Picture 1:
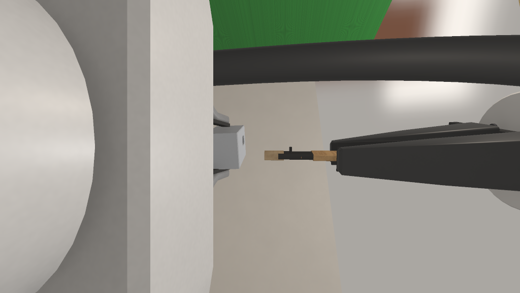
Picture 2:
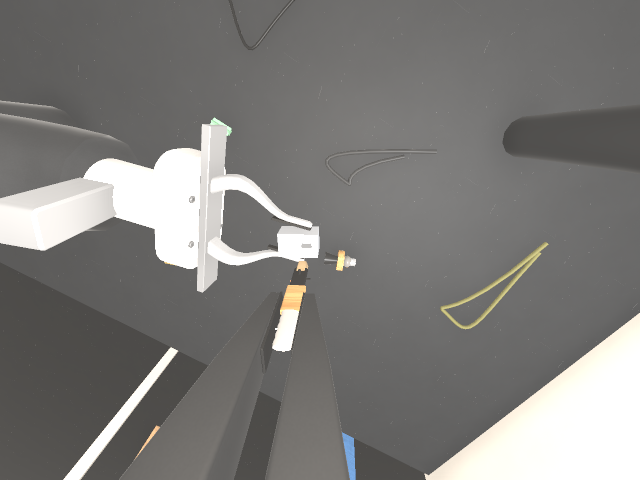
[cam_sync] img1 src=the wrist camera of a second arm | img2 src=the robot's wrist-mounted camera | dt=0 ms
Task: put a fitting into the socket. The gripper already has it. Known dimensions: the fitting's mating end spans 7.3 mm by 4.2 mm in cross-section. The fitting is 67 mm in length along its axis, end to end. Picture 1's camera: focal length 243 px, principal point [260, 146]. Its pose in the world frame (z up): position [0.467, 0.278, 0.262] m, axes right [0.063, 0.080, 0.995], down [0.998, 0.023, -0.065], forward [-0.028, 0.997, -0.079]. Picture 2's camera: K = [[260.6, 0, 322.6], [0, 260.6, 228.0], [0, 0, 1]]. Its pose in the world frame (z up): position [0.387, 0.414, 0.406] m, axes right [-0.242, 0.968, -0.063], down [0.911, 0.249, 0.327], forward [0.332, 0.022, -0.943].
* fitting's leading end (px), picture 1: [264, 155]
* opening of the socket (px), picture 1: [243, 140]
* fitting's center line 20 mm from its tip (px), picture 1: [301, 155]
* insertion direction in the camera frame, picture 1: [-1.00, 0.03, 0.06]
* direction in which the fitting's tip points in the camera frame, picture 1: [-1.00, -0.01, 0.06]
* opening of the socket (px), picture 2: [306, 244]
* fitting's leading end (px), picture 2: [302, 263]
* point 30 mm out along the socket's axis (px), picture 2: [300, 266]
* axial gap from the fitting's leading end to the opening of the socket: 11.3 mm
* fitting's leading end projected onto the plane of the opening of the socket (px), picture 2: [304, 255]
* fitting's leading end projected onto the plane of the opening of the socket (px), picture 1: [244, 155]
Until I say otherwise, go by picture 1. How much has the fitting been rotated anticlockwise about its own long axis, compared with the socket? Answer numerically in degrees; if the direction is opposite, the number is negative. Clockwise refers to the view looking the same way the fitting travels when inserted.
0.0
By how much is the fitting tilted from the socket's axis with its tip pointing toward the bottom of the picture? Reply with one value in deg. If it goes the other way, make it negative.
-2.2
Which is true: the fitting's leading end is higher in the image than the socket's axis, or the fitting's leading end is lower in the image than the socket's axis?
lower
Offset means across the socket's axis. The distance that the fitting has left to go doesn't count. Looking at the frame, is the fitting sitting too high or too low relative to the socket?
Too low
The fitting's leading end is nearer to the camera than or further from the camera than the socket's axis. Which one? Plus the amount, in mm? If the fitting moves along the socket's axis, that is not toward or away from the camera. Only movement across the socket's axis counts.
0.7 mm further
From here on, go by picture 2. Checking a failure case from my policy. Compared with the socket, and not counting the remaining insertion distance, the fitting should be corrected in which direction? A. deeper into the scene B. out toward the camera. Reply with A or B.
B
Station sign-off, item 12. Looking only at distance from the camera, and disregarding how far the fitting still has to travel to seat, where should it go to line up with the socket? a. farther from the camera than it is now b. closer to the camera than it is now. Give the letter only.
b
